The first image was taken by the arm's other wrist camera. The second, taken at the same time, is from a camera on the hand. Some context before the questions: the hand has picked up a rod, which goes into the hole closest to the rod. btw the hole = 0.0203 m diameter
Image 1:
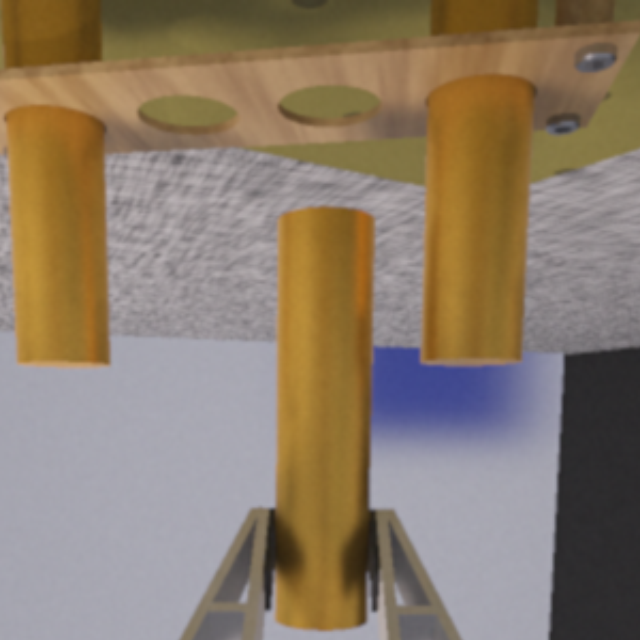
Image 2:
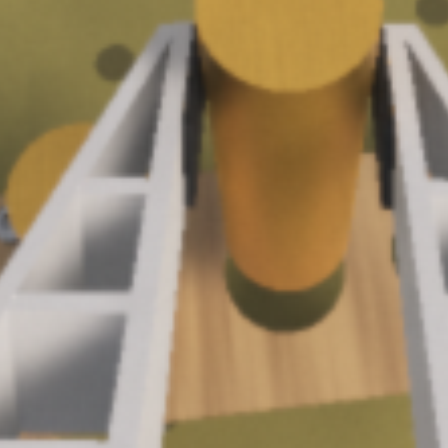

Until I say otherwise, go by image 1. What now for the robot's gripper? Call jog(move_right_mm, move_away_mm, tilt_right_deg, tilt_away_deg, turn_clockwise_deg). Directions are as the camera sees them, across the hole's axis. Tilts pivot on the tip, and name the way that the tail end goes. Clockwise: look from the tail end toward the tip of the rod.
jog(0.4, -0.7, 0, 2, 0)
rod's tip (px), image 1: (326, 221)
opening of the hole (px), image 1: (329, 107)
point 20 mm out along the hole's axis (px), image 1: (328, 215)
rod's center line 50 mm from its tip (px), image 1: (323, 474)
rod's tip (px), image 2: (287, 226)
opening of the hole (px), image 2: (284, 270)
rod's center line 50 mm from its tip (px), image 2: (287, 109)
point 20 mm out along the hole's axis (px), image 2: (284, 232)
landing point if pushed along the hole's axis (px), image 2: (287, 266)
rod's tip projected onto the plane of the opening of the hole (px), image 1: (327, 109)
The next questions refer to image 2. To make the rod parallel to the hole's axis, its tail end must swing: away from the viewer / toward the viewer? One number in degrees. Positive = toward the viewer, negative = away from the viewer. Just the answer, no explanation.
-2
